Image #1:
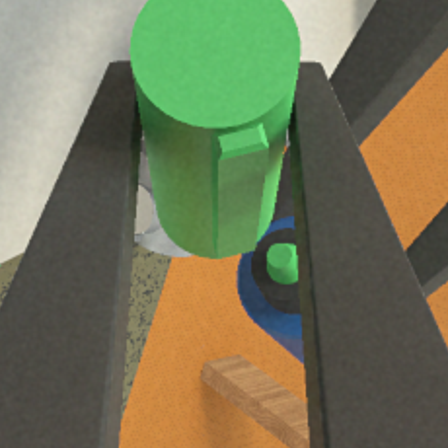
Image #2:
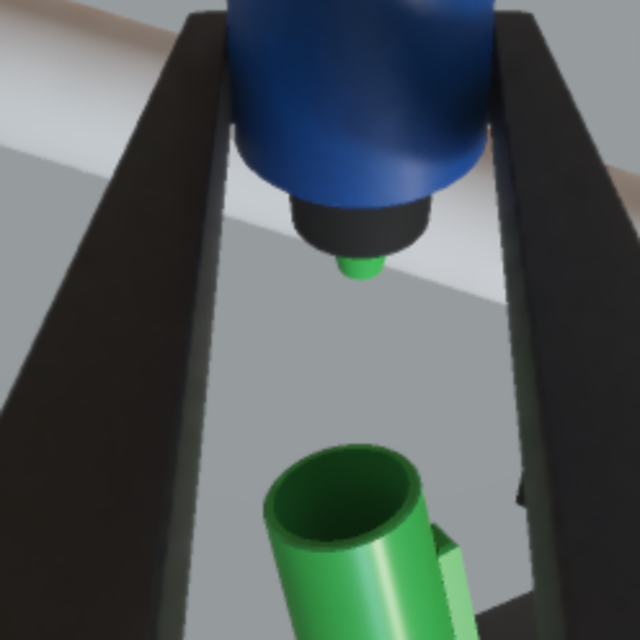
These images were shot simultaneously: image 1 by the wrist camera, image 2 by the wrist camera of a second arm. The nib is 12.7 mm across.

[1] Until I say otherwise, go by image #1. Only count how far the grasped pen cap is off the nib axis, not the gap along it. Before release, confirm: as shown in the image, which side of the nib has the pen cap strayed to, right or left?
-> Left

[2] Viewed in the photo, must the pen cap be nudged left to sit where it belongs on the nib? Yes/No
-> No

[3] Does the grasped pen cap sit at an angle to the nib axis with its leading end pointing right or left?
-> Left

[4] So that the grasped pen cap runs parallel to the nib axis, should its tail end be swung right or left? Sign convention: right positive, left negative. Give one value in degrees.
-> -14
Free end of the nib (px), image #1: [279, 255]
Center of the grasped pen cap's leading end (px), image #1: [214, 200]
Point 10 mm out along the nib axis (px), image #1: [265, 238]
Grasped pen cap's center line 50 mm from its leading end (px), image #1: [215, 50]
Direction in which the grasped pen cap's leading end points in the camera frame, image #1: [0.01, 0.36, 0.93]
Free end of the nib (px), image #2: [360, 264]
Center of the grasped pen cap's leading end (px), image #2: [341, 493]
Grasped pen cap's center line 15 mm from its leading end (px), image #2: [370, 614]
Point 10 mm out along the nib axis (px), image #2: [360, 352]
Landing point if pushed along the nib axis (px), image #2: [338, 252]
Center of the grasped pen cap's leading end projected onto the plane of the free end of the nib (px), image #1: [263, 255]

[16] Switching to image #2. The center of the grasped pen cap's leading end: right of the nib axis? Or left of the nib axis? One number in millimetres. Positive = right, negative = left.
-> -1.8

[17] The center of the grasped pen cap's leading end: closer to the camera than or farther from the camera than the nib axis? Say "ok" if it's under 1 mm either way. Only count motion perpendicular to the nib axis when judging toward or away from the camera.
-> Farther

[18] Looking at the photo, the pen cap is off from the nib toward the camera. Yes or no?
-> No
